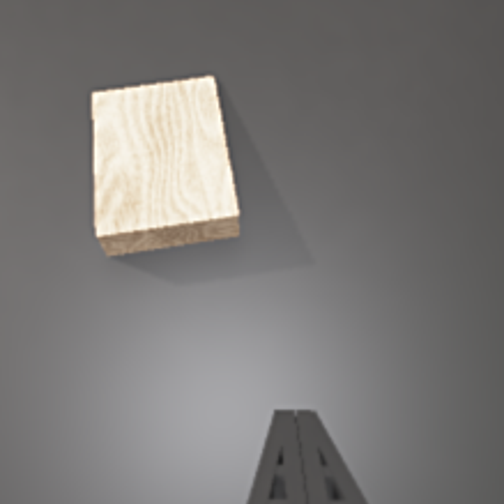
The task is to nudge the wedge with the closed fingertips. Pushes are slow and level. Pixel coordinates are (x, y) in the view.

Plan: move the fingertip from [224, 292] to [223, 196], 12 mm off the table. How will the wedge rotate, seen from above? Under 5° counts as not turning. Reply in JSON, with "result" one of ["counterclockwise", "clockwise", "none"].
{"result": "counterclockwise"}
